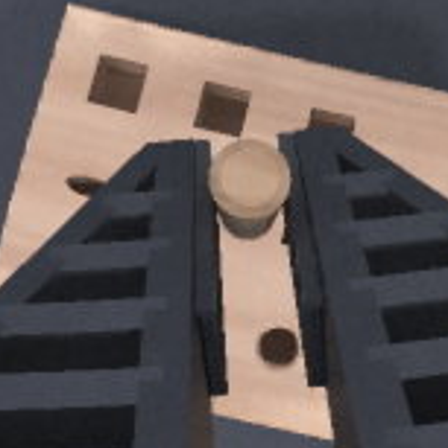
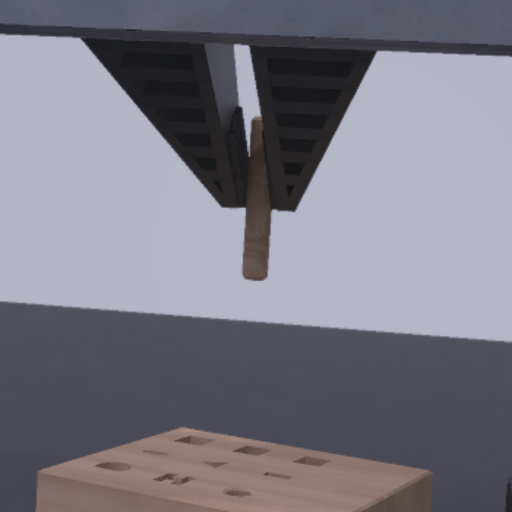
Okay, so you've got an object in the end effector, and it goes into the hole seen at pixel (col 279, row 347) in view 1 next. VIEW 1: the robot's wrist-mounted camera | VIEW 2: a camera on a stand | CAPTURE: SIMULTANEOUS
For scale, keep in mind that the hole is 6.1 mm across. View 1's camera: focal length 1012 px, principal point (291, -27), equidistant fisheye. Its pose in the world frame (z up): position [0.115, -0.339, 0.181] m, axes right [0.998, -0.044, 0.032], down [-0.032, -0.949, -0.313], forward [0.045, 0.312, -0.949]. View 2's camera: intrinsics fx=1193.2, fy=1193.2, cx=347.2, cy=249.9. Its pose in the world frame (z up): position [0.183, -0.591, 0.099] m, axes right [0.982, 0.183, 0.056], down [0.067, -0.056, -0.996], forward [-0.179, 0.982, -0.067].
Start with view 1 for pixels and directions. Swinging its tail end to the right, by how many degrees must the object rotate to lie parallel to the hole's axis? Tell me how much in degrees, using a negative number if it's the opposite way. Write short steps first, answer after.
Leading end at (247, 213)
30 mm back along its center line: (249, 186)
If it were straight, that would be at (243, 183)
The difference has a component of 5.5 px to the right
At about 12.96 px/mm, that's 5.5 / 12.96 = 0.4 mm
Its tail end leans asin(0.4 / 30) = 1° that way, so its leading end points to the left
=> -1
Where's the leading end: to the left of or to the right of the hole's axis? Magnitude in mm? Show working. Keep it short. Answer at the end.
Leading end at (247, 213), hole at (279, 347)
Gap along the axis ≈ 44.1 mm
Pushed straight in, it lands at (250, 237)
Its miss has a component of 28.5 px to the left
Scale that way ≈ 6.76 px/mm
Offset = 28.5 / 6.76 = 4.2 mm
=> left, 4.2 mm
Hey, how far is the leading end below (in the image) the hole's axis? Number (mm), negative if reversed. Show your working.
Leading end at (247, 213), hole at (279, 347)
Gap along the axis ≈ 44.1 mm
Pushed straight in, it lands at (250, 237)
Its miss has a component of 110.4 px toward the top of the picture
Scale that way ≈ 6.6 px/mm
Offset = 110.4 / 6.6 = 16.7 mm
=> -16.7
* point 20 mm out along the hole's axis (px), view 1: (282, 355)
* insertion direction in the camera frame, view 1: [-0.03, 0.31, 0.95]
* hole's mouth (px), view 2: (239, 491)
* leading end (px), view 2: (254, 279)
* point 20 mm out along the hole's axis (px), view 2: (244, 399)
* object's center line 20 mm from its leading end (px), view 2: (259, 191)
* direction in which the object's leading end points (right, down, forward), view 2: [-0.07, 0.99, 0.08]
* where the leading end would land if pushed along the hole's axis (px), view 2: (244, 471)
